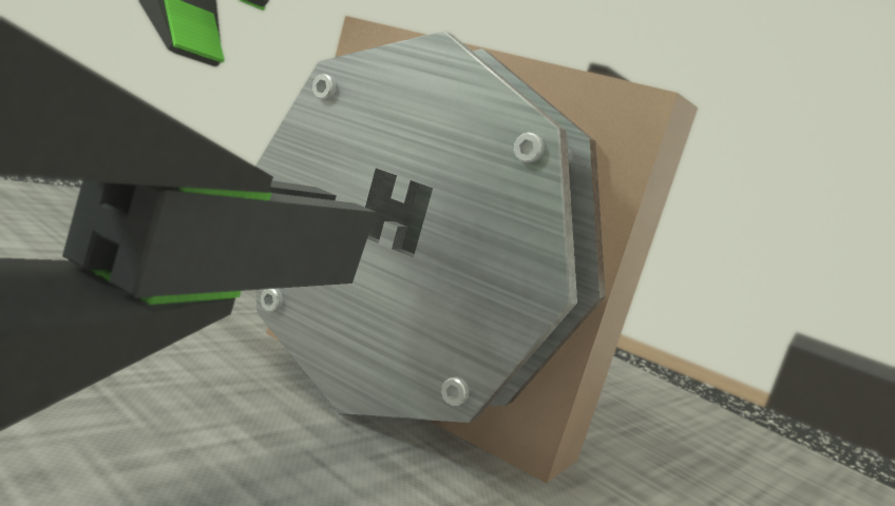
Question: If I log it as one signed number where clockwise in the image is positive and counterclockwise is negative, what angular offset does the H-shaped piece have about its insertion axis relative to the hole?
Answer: 2.1°
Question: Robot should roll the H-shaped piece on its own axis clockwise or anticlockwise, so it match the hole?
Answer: anticlockwise
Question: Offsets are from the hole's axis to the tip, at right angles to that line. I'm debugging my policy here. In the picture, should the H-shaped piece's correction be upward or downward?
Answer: Upward
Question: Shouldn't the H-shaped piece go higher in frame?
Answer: Yes
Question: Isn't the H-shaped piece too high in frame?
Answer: No
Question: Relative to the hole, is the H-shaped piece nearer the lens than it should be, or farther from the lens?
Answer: Farther
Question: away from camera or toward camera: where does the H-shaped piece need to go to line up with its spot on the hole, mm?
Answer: toward camera, 2.0 mm
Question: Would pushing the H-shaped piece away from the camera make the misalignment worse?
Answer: Yes
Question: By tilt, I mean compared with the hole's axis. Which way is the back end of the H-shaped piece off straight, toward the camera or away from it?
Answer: Toward the camera, by 5.2°.
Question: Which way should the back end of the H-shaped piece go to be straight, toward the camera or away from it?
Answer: Away from the camera, by 5.2°.
